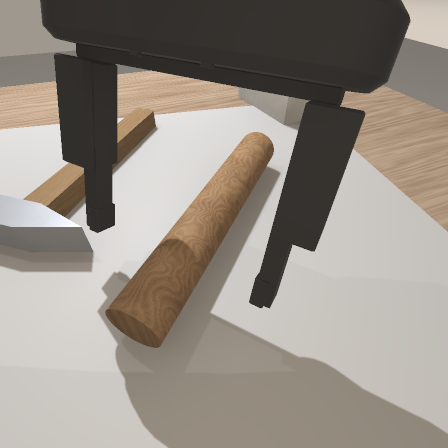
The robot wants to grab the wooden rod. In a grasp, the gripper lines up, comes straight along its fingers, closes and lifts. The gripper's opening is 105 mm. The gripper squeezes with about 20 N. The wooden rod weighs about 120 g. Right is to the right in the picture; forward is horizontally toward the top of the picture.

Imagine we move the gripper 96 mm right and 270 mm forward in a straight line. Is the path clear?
Yes
